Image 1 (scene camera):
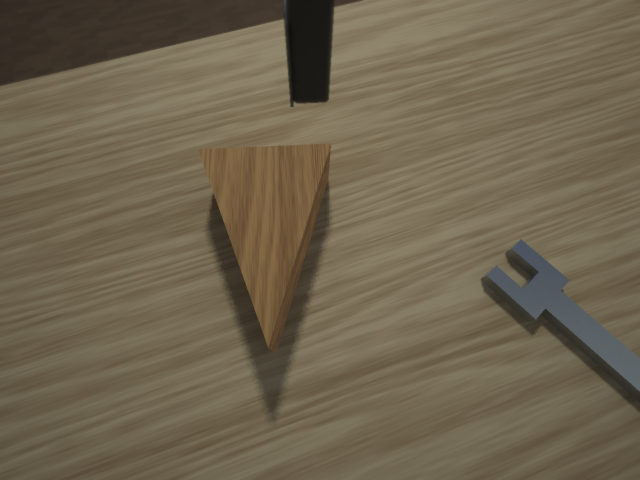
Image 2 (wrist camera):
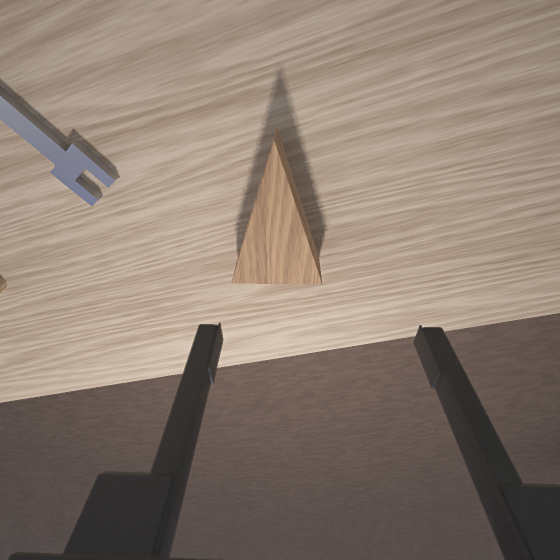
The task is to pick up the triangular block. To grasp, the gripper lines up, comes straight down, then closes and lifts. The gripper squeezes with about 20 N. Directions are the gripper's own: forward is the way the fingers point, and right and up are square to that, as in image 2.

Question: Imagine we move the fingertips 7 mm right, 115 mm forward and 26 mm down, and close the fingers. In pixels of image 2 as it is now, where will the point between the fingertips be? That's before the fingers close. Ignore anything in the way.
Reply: (314, 237)

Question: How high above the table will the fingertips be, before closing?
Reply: 15 mm

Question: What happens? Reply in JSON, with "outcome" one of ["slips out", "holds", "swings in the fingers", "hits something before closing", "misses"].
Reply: {"outcome": "hits something before closing"}

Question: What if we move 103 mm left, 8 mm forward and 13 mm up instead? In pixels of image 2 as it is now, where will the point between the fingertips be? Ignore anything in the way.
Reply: (35, 287)

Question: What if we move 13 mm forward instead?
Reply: (316, 307)
